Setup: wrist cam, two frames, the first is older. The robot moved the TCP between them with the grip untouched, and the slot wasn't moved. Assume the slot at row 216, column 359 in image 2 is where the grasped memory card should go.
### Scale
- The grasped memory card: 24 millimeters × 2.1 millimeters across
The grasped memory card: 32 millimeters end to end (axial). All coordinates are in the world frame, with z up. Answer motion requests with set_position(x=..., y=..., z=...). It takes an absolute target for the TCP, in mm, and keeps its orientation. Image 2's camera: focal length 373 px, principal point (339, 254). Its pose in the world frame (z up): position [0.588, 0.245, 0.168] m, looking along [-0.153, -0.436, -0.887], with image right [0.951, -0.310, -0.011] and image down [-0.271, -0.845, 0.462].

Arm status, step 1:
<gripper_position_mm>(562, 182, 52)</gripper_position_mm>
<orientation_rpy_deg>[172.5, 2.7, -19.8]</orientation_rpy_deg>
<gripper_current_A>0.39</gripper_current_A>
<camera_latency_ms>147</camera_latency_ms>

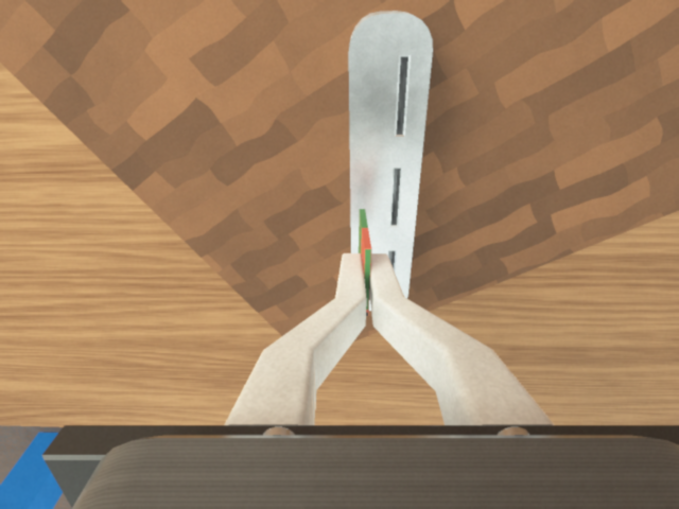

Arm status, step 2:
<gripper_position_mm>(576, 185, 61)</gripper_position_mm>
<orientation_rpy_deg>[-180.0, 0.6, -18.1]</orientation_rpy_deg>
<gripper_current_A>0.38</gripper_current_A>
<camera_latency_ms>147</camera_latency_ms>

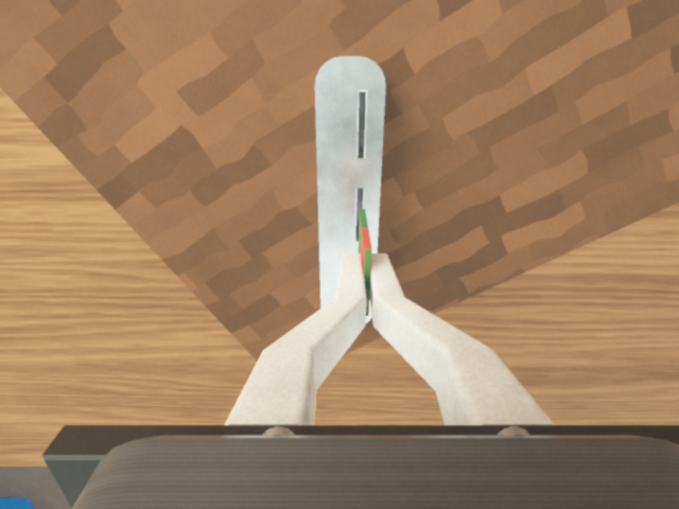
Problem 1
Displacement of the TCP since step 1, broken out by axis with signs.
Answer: (14, 3, 9)
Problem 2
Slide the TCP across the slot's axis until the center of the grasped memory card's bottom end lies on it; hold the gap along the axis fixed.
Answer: set_position(x=576, y=185, z=61)
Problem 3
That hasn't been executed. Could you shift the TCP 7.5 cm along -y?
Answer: set_position(x=576, y=110, z=61)
